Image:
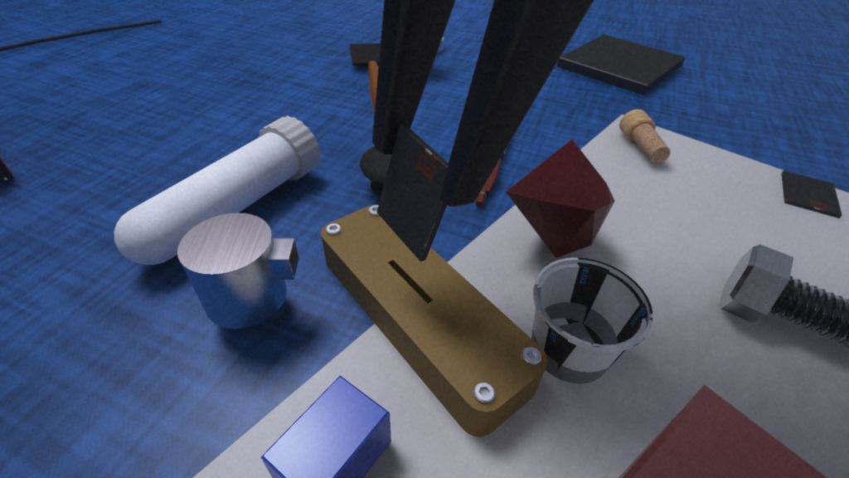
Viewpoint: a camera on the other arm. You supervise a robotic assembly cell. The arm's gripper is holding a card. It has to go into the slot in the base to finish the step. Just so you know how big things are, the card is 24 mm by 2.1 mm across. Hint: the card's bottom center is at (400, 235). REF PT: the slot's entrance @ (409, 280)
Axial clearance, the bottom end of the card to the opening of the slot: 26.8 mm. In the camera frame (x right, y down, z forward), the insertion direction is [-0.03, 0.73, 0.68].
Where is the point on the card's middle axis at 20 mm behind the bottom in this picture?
(416, 183)

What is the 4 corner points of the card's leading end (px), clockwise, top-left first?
(376, 212), (381, 211), (425, 260), (420, 262)

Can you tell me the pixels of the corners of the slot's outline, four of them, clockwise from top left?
(387, 262), (393, 259), (433, 300), (427, 303)

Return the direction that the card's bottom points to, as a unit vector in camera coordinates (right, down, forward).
[-0.27, 0.73, 0.63]

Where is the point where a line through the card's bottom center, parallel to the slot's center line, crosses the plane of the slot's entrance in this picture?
(400, 291)

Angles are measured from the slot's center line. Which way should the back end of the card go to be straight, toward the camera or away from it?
Toward the camera, by 2°.

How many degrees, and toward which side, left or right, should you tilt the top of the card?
14 degrees, left

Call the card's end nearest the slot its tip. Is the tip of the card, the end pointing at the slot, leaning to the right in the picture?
No

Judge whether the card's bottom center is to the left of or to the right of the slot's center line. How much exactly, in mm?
3 mm left

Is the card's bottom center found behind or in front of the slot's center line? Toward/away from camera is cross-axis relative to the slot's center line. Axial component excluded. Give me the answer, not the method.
in front

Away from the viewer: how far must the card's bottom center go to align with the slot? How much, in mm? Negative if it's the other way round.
5

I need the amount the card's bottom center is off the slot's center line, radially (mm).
6
